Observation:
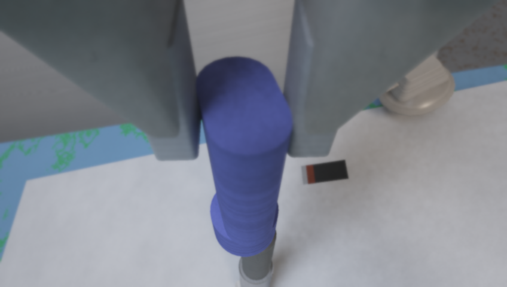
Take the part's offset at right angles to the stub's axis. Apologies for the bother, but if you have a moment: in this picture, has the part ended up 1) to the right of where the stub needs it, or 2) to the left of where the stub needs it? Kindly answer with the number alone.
2
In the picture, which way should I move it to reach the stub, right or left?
right
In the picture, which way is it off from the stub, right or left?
left
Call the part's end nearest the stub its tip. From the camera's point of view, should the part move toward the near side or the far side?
Toward the far side.
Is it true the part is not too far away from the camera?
Yes
